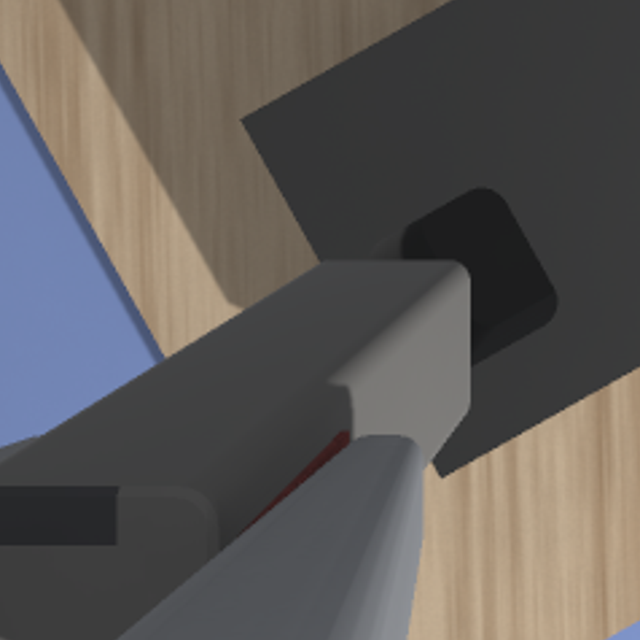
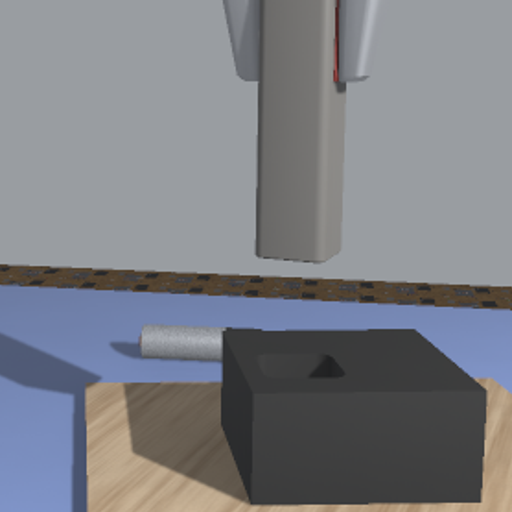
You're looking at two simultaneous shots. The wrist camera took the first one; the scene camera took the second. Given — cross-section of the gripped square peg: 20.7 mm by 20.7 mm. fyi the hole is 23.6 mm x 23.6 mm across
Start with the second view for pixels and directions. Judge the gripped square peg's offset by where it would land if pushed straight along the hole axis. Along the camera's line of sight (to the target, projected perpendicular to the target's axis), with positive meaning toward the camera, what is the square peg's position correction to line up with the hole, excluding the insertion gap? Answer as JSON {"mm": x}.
{"mm": 0.7}

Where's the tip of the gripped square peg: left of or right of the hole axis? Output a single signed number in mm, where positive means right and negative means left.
-1.0

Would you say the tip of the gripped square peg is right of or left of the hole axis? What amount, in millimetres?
Left, 1.0 mm

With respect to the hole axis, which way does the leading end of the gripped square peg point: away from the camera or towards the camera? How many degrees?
0°

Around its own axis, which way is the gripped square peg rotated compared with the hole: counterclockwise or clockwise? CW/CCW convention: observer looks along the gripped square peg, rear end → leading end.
Clockwise

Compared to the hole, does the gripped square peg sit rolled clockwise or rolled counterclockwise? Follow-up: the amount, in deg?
Clockwise, 29°

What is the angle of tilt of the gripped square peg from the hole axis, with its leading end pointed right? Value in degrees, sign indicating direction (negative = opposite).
0

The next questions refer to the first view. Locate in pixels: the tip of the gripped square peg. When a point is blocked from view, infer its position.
[390, 340]

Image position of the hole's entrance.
[462, 282]

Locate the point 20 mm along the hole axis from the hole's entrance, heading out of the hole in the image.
[427, 316]

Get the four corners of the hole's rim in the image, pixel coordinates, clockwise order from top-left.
[357, 253], [492, 177], [567, 312], [433, 388]

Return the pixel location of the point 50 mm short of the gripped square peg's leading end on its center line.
[227, 490]

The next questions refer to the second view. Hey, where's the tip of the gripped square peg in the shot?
[298, 254]

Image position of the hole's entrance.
[299, 365]

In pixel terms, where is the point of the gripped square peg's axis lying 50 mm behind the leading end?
[302, 80]

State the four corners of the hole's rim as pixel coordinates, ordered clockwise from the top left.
[252, 354], [329, 353], [349, 377], [266, 378]

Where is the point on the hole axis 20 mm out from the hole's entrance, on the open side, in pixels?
[300, 299]

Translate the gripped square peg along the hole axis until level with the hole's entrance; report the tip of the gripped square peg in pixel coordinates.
[295, 364]

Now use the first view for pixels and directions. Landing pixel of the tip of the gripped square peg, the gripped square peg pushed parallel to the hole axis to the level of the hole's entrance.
[455, 280]
